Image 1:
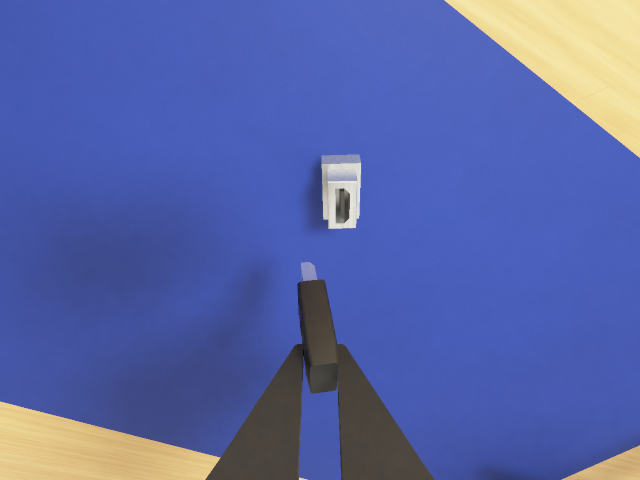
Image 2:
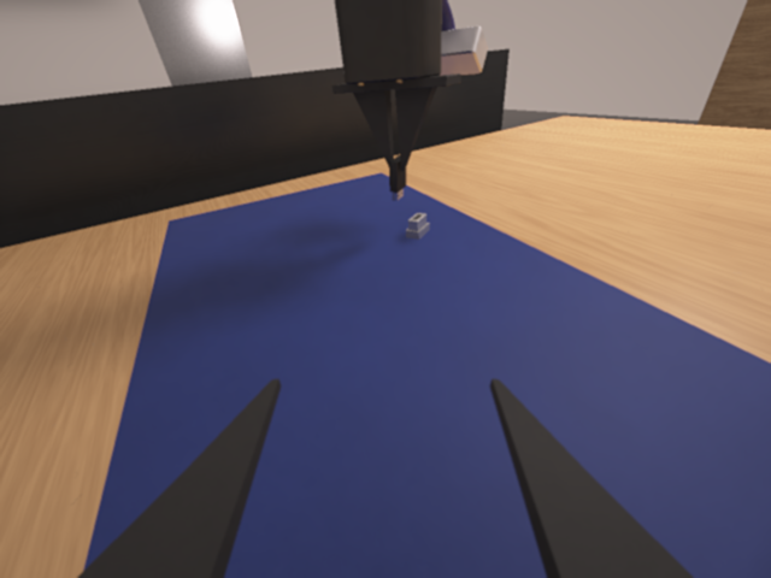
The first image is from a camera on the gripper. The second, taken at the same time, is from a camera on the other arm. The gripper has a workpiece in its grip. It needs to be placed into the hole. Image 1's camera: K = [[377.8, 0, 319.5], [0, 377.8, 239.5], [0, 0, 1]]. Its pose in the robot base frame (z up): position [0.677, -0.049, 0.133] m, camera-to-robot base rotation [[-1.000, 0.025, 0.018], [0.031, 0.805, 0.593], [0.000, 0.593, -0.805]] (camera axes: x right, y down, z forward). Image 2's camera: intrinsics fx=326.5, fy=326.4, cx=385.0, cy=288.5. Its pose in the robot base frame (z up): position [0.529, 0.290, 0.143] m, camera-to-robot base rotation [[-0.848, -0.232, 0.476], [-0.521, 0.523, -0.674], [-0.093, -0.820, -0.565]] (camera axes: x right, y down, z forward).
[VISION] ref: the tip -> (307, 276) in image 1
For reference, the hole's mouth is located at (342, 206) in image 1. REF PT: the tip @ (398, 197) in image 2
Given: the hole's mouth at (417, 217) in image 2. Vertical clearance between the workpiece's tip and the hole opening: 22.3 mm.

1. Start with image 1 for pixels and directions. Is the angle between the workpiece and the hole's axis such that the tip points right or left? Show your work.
Tip at (307, 276)
30 mm back along its center line: (320, 357)
If it were straight, that would be at (305, 351)
The difference has a component of 15.0 px right
At about 3.71 px/mm, that's 15.0 / 3.71 = 4.0 mm
Its back end leans asin(4.0 / 30) = 8° that way, so its tip points left
Answer: left
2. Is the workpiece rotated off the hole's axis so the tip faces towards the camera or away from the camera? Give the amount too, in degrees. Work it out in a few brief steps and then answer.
If it were straight, the workpiece would be seen about 42° from end-on
It's seen about 48° from end-on
Its back end leans 48 - 42 = 6° away from the camera, so its tip points towards the camera
Answer: 6 deg towards
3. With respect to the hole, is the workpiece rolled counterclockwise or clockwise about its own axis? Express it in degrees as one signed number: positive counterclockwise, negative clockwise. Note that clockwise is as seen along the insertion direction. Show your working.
Across its tip, its midline runs from (301, 276) to (314, 275)
Matched to the hole, that would run from (301, 277) to (314, 275)
So it's rolled about 2° clockwise
Answer: -2
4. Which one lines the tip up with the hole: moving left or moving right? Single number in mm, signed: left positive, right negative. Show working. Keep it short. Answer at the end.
Tip at (307, 276), hole at (342, 206)
Gap along the axis ≈ 22.3 mm
Pushed straight in, it lands at (309, 236)
Its miss has a component of 33.8 px left
Scale that way ≈ 2.72 px/mm
Offset = 33.8 / 2.72 = 12.4 mm
Answer: -12.4
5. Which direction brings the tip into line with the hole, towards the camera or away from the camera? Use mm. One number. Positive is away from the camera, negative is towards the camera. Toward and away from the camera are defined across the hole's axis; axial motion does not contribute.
-13.0
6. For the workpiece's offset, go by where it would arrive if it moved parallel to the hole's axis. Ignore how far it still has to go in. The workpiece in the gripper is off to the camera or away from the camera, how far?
Away from the camera, 13.0 mm.
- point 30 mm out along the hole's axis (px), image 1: (347, 259)
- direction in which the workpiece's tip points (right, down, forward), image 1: [-0.14, -0.67, 0.73]
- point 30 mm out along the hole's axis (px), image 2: (416, 186)
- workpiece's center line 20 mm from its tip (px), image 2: (397, 177)
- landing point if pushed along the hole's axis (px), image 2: (399, 220)
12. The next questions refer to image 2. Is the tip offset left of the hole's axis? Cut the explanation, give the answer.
yes
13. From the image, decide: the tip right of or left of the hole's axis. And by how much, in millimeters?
17.2 mm left
